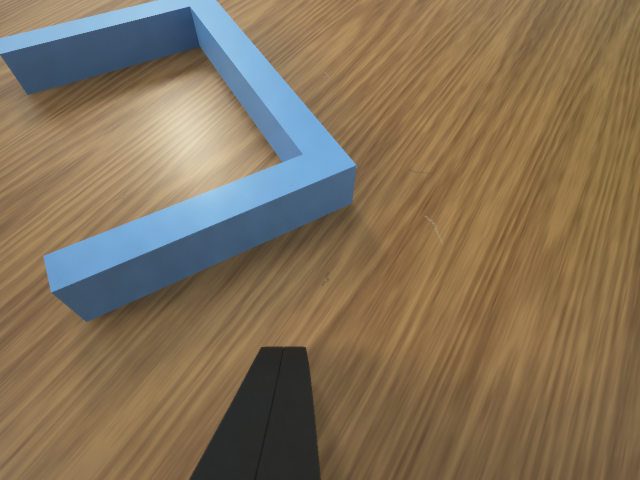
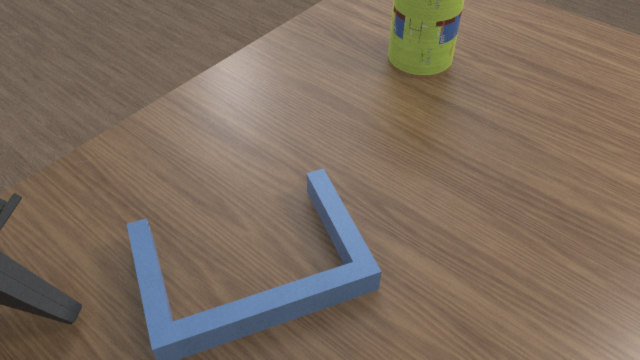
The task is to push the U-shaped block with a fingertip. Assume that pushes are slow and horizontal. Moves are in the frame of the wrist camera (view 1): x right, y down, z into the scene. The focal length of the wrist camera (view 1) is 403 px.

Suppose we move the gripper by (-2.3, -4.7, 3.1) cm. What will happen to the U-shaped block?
It slides along with almost no turn.

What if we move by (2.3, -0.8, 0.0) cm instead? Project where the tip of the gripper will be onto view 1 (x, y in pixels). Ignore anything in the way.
(357, 326)

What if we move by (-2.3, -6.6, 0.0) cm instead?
(209, 138)
